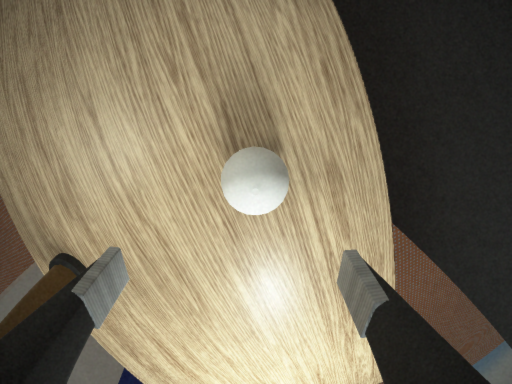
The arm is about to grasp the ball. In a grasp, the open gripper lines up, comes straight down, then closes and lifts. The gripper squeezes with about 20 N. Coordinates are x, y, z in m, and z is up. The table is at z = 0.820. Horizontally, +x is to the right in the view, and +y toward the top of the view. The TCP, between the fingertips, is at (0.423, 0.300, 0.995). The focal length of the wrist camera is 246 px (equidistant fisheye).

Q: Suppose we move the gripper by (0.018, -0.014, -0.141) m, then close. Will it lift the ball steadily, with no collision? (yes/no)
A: yes

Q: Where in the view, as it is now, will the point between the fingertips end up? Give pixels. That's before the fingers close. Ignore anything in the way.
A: (259, 193)

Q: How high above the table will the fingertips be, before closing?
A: 0.035 m

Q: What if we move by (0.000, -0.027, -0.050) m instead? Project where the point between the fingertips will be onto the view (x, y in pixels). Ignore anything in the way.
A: (236, 257)

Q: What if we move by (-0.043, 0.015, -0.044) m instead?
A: (161, 200)
